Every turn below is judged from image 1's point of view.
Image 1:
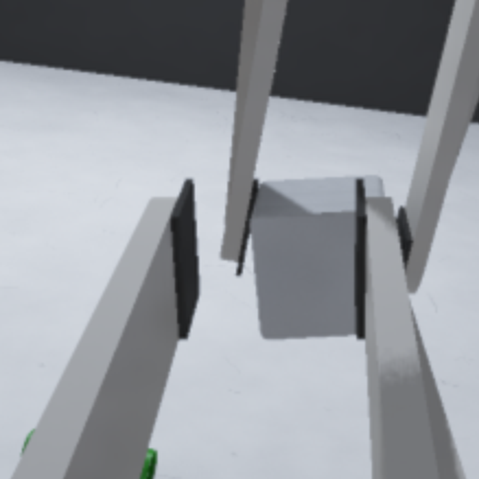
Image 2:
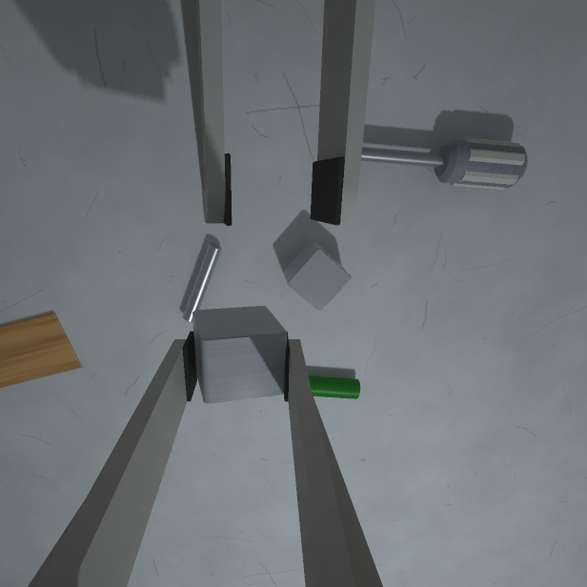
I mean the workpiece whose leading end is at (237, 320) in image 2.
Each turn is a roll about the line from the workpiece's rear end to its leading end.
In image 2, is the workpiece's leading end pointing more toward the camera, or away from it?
toward
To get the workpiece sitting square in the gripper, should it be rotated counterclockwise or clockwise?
clockwise
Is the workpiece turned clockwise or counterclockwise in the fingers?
counterclockwise
